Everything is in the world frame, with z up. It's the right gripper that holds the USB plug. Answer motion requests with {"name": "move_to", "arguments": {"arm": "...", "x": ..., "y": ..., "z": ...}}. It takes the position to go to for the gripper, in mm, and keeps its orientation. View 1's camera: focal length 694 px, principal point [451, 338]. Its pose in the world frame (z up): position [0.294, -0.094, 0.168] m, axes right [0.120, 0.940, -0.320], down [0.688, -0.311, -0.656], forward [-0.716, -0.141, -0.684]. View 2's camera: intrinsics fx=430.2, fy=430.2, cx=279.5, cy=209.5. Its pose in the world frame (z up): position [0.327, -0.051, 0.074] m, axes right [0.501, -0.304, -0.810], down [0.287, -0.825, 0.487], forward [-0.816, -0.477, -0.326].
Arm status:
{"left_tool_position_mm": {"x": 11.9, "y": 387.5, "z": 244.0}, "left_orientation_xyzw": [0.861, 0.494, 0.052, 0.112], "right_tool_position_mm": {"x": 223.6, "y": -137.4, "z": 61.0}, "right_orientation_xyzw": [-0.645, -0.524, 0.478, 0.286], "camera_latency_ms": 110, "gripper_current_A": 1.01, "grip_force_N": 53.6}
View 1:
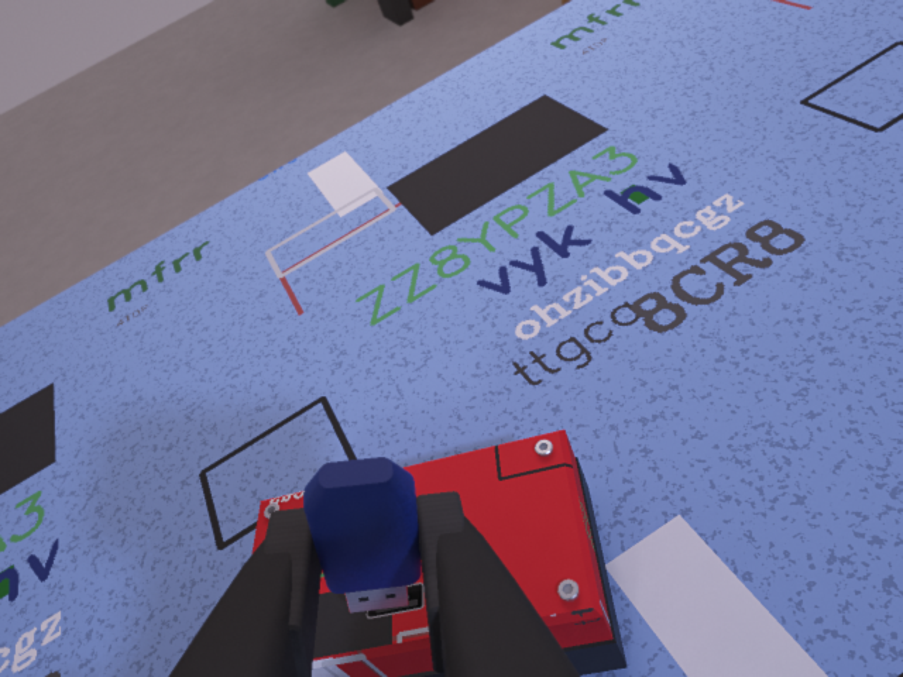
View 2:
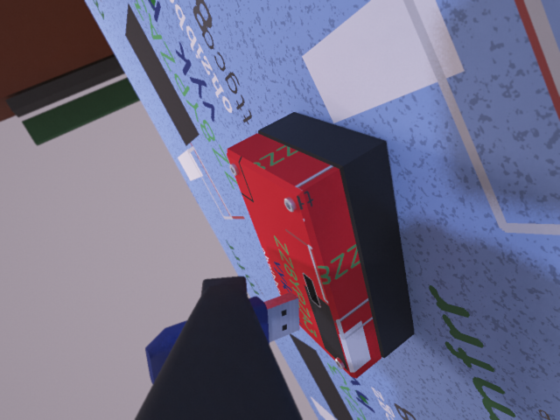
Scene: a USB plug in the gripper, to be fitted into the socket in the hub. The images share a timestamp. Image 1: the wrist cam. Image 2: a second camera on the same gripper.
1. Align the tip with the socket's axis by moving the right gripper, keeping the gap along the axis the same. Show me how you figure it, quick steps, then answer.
Now at {"x": 223.6, "y": -137.4, "z": 61.0}
Move by {"x": -3.3, "y": 0.2, "z": 0.0}
x: 223.6 - 3.3 = 220.3
y: -137.4 + 0.2 = -137.2
z: 61.0 + 0.0 = 61.0
Answer: {"name": "move_to", "arguments": {"arm": "right", "x": 220.3, "y": -137.2, "z": 61.0}}
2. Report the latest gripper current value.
1.01 A
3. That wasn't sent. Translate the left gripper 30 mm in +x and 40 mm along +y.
{"name": "move_to", "arguments": {"arm": "left", "x": 41.9, "y": 427.5, "z": 244.0}}
